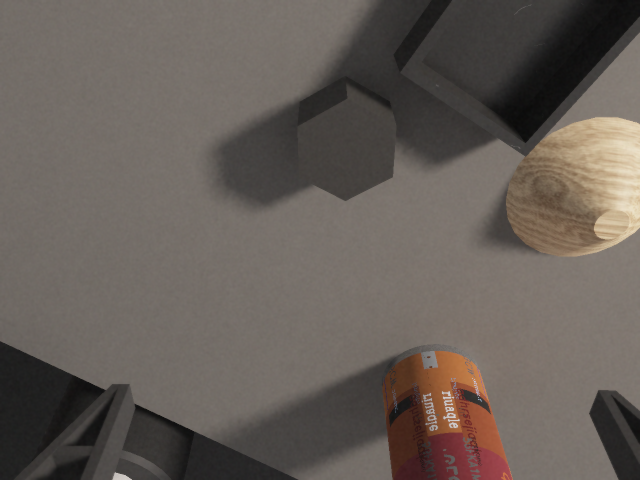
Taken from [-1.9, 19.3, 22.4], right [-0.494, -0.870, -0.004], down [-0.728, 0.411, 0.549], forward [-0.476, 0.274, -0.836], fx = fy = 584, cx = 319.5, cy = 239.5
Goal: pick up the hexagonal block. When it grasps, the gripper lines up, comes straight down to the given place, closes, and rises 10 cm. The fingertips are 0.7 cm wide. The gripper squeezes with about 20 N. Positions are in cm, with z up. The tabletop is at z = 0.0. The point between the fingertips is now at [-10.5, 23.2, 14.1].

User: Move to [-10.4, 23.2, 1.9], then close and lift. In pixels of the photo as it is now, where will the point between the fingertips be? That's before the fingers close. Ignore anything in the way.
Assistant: [343, 151]

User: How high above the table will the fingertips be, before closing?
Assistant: 1.9 cm

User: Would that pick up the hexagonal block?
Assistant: Yes

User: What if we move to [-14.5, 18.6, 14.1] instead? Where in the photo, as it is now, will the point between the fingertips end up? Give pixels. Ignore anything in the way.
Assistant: [635, 436]

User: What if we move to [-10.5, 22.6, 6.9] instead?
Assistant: [367, 210]

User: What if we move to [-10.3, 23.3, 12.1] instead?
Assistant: [349, 332]

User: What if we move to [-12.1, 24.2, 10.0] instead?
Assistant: [348, 335]

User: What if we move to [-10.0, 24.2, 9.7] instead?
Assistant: [311, 276]

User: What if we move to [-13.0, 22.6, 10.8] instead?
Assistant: [417, 353]
